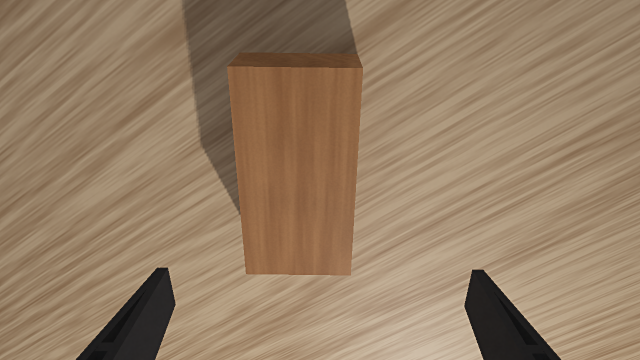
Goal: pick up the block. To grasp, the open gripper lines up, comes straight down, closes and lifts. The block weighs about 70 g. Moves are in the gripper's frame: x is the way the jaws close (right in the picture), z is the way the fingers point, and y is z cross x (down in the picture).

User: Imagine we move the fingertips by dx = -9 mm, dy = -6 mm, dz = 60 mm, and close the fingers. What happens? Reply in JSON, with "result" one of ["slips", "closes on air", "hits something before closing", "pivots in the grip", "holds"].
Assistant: {"result": "holds"}
